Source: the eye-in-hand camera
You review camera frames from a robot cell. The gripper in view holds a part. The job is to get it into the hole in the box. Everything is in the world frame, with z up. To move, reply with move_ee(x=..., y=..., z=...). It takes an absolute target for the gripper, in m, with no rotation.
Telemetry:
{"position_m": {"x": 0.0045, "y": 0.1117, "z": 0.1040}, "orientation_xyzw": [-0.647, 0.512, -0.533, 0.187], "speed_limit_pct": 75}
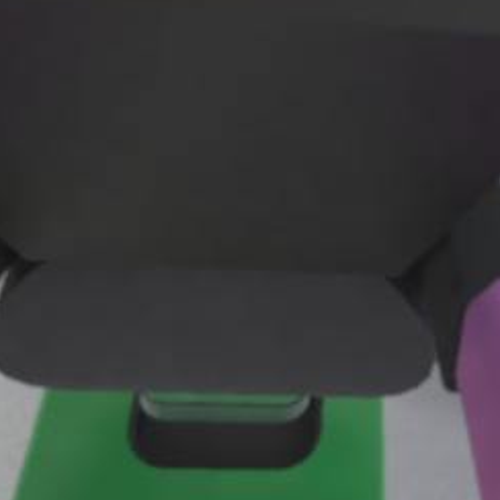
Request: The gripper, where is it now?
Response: {"x": 0.0045, "y": 0.1117, "z": 0.1040}
